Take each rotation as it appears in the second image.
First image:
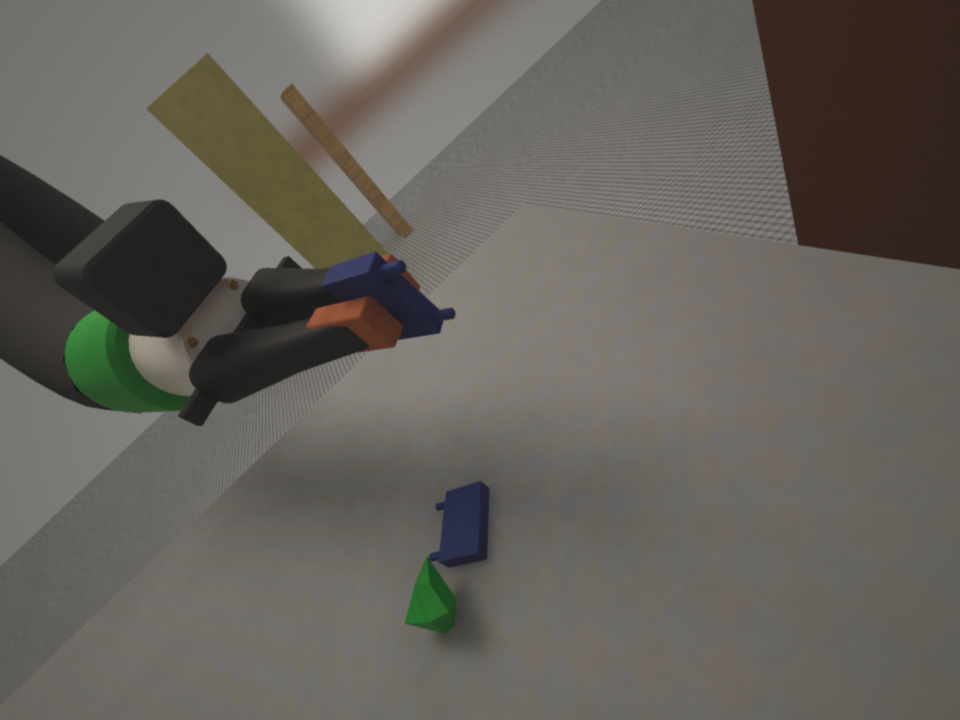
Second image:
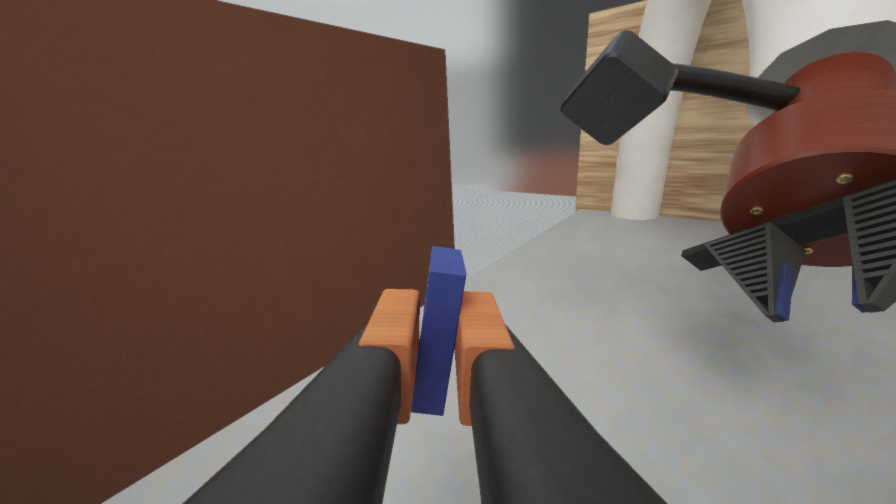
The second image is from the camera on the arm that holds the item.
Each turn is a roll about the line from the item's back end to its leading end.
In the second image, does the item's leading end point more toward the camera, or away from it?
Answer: Away

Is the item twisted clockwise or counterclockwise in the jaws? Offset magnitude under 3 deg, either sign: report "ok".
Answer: Clockwise
